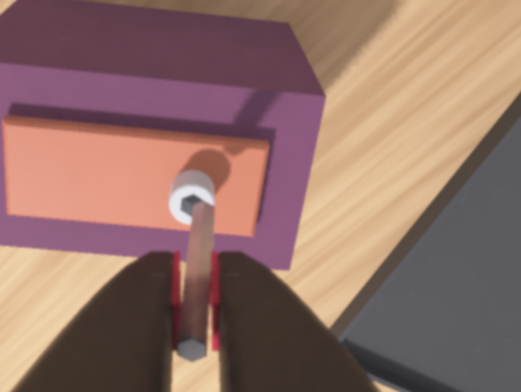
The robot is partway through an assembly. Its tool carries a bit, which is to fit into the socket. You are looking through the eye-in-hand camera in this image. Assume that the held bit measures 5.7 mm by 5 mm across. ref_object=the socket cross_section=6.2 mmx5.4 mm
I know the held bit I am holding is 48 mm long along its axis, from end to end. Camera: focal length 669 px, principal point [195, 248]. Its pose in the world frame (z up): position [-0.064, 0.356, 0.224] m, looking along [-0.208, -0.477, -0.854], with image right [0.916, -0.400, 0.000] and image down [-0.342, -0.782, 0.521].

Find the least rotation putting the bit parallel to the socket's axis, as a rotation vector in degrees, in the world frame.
[1, 3, 0]
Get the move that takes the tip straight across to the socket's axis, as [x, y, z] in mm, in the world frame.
[-3.0, -0.2, 0.0]
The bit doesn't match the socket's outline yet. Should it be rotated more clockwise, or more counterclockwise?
It should be rotated more clockwise.
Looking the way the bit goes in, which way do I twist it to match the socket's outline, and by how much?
Clockwise, 6°
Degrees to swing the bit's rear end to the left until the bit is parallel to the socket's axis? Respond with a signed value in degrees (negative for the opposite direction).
-3
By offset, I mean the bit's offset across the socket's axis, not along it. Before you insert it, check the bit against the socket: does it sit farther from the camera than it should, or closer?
Closer
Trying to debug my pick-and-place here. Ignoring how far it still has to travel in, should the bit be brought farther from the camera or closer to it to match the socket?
Farther
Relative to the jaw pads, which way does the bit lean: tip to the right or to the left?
right
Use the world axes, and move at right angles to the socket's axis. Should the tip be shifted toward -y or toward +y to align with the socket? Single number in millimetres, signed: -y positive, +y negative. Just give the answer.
0.2
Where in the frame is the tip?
[204, 211]
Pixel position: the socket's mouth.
[192, 205]
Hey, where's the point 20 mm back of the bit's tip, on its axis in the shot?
[199, 258]
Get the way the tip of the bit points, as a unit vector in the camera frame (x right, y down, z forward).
[0.05, -0.52, 0.85]
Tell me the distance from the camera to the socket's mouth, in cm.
15.6 cm
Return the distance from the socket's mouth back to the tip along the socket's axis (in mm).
5.3
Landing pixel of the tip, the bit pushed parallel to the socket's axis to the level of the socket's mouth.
[203, 200]
